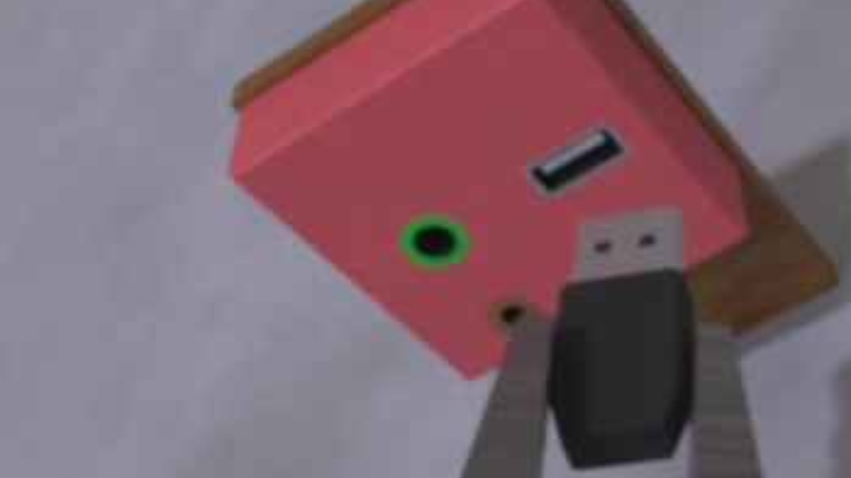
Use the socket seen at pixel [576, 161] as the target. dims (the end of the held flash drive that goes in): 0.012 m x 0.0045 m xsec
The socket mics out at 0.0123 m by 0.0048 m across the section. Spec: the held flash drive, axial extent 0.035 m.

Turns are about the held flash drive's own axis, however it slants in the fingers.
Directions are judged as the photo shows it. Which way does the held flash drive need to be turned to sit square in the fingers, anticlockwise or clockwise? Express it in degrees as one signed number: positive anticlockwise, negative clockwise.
-17
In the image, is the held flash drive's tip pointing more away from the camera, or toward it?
Away
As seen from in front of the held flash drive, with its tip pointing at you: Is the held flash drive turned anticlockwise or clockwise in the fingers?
Clockwise
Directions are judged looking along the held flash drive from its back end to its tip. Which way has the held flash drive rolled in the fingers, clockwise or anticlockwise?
Anticlockwise
